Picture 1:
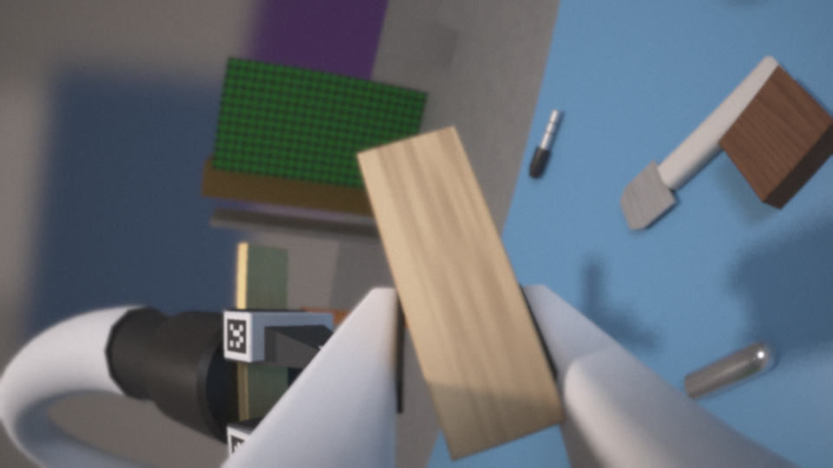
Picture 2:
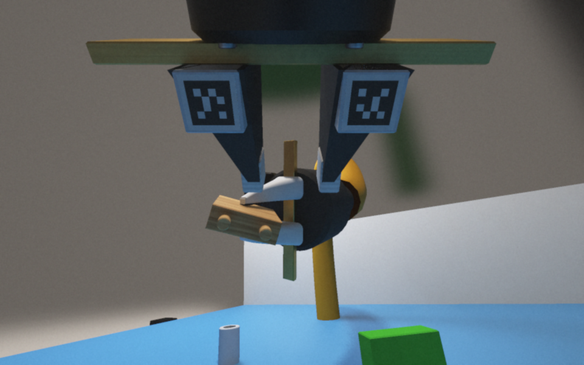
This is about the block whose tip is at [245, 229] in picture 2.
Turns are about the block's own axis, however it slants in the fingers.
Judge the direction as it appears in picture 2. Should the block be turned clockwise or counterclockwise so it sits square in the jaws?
counterclockwise
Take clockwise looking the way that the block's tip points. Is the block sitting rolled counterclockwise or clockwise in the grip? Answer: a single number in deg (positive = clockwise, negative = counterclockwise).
-16.2
